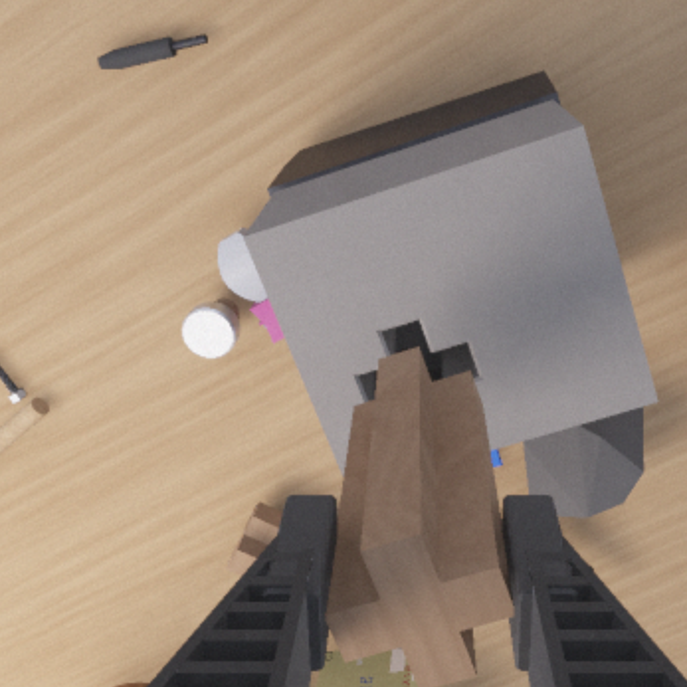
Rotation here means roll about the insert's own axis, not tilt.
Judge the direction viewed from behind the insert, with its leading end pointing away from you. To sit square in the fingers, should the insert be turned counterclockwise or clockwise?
Clockwise
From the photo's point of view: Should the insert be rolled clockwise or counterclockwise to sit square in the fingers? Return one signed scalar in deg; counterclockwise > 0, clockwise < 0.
-18
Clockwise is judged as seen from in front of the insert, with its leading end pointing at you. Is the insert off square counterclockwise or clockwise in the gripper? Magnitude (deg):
Clockwise, 18 degrees
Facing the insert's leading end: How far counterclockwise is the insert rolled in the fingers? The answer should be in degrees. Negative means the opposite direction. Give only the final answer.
-18
